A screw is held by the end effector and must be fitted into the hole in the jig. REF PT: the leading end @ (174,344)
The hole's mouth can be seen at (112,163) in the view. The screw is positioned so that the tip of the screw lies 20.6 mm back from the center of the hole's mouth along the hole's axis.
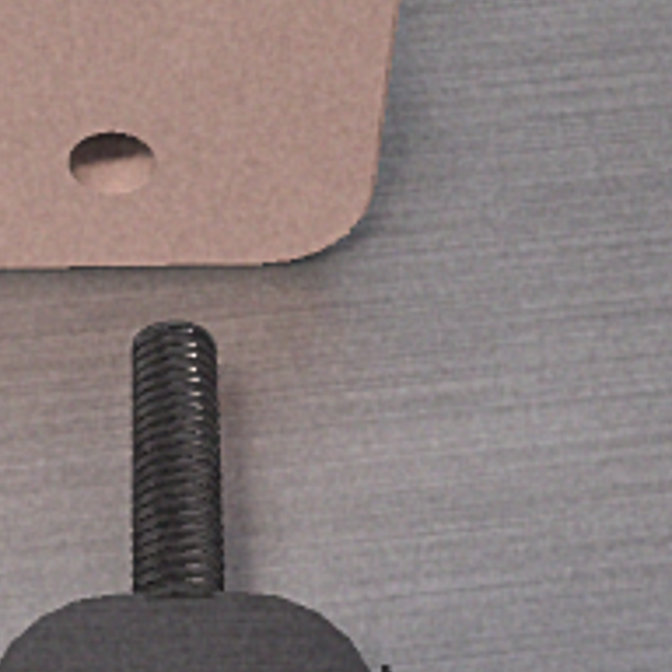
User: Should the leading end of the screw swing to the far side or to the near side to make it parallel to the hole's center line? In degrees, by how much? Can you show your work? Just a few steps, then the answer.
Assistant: If it were straight, the screw would be seen about 54° from end-on
It's seen about 54° from end-on
Its tail end leans 54 - 54 = 0°
Final answer: 0°
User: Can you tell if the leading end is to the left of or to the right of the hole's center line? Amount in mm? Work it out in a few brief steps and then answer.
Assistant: Leading end at (174,344), hole at (112,163)
Gap along the axis ≈ 20.6 mm
Pushed straight in, it lands at (170,166)
Its miss has a component of 58.7 px right
Scale that way ≈ 10.53 px/mm
Offset = 58.7 / 10.53 = 5.6 mm
Final answer: Right, 5.6 mm
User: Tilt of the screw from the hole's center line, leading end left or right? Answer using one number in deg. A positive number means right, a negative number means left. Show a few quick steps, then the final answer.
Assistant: Leading end at (174,344)
30 mm back along its center line: (179,641)
If it were straight, that would be at (179,641)
The difference has a component of 0.0 px left
At about 12.02 px/mm, that's 0.0 / 12.02 = 0.0 mm
Its tail end leans asin(0.0 / 30) = 0° that way
Final answer: 0
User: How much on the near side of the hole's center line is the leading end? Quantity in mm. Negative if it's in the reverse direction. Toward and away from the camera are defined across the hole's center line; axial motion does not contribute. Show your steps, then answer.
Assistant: Leading end at (174,344), hole at (112,163)
Gap along the axis ≈ 20.6 mm
Pushed straight in, it lands at (170,166)
Its miss has a component of 3.1 px to the far side
Scale that way ≈ 7.37 px/mm
Offset = 3.1 / 7.37 = 0.4 mm
Final answer: -0.4
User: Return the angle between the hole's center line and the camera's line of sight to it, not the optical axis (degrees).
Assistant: 48°
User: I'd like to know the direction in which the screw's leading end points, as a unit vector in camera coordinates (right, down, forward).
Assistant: [-0.02, -0.91, 0.41]
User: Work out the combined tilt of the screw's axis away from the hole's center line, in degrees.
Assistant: 0°
